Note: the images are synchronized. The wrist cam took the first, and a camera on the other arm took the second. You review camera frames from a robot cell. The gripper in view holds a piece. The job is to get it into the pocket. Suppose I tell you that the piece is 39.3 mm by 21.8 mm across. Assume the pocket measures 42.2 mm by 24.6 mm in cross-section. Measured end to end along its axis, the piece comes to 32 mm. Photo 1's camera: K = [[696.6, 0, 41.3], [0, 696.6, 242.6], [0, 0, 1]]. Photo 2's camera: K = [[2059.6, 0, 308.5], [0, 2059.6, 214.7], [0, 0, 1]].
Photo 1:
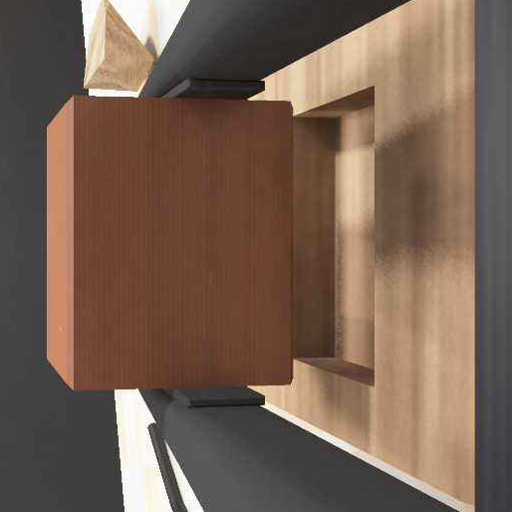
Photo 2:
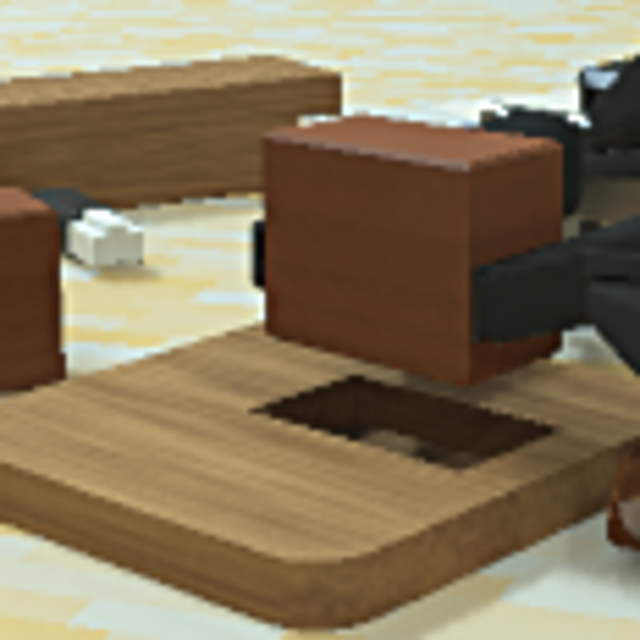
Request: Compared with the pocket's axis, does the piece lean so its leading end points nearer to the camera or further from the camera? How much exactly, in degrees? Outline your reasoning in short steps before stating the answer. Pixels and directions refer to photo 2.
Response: If it were straight, the piece would be seen about 73° from end-on
It's seen about 73° from end-on
Its back end leans 73 - 73 = 0°
Answer: 0°
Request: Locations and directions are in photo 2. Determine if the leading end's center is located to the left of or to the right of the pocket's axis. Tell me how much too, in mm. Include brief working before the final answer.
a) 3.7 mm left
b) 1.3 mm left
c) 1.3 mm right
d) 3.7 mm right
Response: Leading end at (411, 347), pocket at (403, 419)
Gap along the axis ≈ 11.2 mm
Pushed straight in, it lands at (411, 419)
Its miss has a component of 8.4 px to the right
Scale that way ≈ 6.65 px/mm
Offset = 8.4 / 6.65 = 1.3 mm
Answer: c
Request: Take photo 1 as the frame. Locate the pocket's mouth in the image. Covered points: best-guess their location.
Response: (327, 237)
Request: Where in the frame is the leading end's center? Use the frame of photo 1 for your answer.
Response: (262, 243)
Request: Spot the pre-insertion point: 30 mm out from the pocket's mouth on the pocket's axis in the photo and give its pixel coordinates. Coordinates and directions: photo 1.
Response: (141, 236)
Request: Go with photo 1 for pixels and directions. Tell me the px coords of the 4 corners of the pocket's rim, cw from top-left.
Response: (290, 116), (374, 85), (374, 387), (290, 358)
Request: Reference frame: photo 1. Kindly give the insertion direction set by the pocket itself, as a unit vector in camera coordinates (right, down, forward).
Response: [0.99, 0.00, 0.12]
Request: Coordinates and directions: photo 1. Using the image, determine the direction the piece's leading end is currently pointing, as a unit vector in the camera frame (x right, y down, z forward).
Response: [0.99, 0.00, 0.12]
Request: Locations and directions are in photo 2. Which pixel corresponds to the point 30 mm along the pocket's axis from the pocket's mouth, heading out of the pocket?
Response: (401, 225)
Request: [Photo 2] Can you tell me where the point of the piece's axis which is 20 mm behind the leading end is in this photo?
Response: (410, 217)
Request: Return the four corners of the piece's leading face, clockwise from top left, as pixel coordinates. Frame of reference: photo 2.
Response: (274, 339), (361, 312), (553, 356), (467, 388)
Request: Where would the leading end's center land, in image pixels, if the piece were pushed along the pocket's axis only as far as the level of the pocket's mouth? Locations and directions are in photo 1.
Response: (330, 243)
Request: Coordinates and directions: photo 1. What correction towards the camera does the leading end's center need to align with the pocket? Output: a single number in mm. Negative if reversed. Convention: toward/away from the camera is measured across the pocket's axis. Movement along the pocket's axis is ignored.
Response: -0.9
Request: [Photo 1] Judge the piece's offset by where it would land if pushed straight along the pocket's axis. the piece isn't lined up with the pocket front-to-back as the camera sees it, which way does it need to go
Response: back, away from the camera
